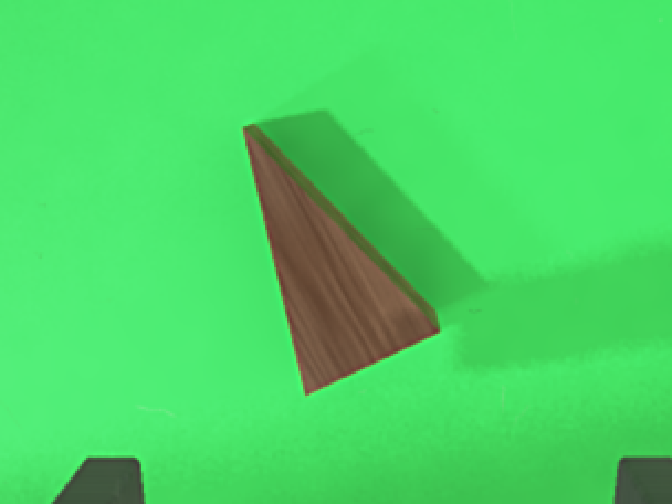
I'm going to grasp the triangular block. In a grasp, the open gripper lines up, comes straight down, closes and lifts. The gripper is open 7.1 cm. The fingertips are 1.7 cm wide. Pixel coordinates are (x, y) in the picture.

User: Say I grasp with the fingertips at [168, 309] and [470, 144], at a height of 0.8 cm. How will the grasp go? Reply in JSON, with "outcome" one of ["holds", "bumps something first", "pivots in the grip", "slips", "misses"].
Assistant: {"outcome": "holds"}
